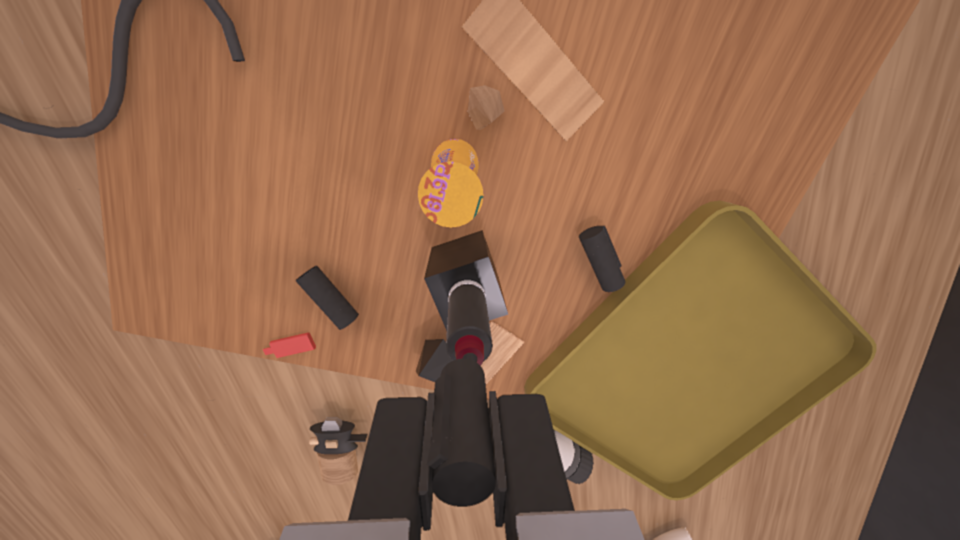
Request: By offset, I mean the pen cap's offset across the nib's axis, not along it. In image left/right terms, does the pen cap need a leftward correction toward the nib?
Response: No
